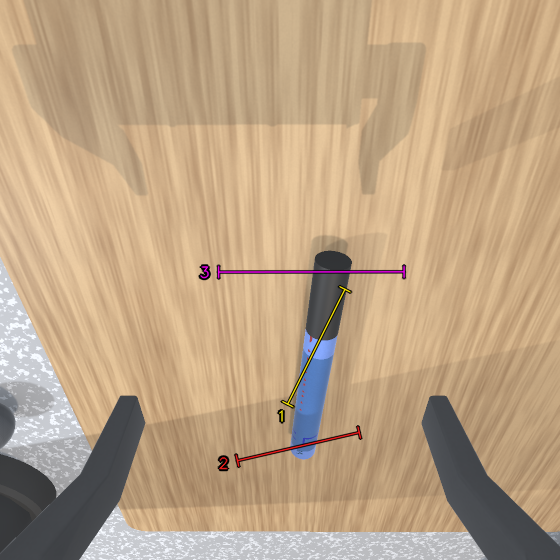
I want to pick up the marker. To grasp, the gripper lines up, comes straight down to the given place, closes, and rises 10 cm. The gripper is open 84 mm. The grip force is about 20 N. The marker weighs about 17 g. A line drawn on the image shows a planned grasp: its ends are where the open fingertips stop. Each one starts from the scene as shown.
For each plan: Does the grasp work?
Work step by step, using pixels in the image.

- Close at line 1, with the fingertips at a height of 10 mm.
Open fingertips: (287, 404) and (344, 289)
Way in: a finger hits the marker at (332, 291).
Answer: No

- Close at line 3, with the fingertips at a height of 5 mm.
Open fingertips: (218, 272) and (404, 271)
Way in: clear.
The fingers overlap it by 11 mm from their tips.
Width at the pads: 15 mm
Once gripped, the pads press on it head-on.
Weight: about 17 g
Center of mass: (315, 370), 61 mm horizontally from the middle of where it's gripped
The pads can hold that.
Answer: Yes
